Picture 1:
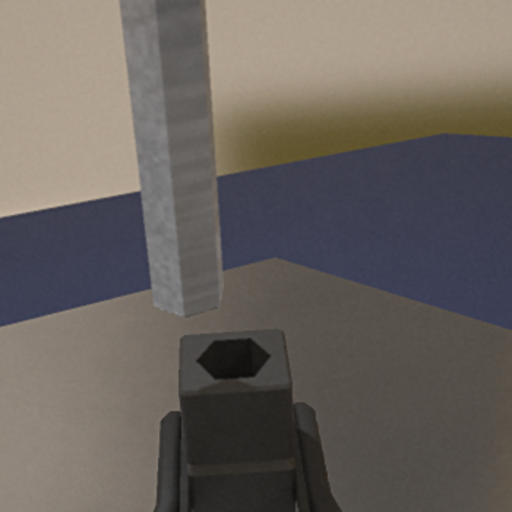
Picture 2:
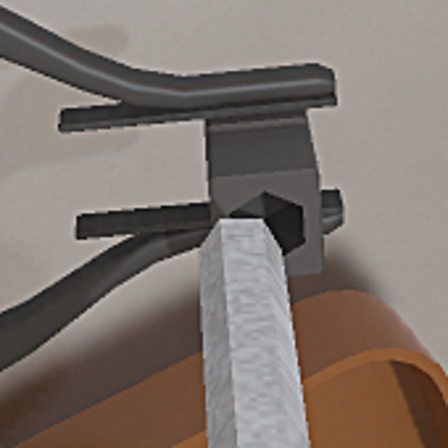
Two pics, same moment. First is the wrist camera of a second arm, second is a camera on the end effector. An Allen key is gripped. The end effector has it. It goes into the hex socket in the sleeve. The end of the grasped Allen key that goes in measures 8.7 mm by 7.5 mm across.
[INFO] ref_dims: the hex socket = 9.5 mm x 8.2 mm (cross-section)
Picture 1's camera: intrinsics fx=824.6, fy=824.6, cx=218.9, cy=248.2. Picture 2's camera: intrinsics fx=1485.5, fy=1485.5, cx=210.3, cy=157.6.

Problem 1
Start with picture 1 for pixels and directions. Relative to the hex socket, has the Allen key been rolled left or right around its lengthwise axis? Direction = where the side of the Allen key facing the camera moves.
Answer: right

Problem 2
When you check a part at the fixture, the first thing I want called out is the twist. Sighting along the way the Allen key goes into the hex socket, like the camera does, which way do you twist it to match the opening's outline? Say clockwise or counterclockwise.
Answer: clockwise

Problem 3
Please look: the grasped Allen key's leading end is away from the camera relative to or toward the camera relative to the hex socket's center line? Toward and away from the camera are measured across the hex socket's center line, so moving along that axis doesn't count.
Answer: toward

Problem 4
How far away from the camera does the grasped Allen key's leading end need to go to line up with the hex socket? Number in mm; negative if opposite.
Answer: 3.2

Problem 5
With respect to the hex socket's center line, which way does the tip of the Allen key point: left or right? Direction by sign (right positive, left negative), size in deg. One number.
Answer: -1

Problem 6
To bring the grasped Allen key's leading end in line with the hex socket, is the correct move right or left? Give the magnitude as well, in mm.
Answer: right, 4.6 mm

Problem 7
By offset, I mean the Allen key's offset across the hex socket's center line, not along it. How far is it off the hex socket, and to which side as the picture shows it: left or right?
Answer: 4.6 mm to the left
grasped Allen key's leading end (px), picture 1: (189, 299)
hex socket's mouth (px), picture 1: (233, 358)
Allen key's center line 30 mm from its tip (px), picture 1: (166, 39)
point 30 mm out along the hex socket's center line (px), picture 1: (217, 132)
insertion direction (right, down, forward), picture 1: [0.07, 0.87, 0.48]
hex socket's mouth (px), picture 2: (267, 228)
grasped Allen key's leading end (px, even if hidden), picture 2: (239, 247)
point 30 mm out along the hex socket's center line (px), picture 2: (288, 387)
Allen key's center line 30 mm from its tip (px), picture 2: (257, 428)
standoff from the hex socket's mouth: 11.2 mm
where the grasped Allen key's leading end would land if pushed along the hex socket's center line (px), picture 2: (234, 195)
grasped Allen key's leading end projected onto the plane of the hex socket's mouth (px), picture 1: (197, 377)
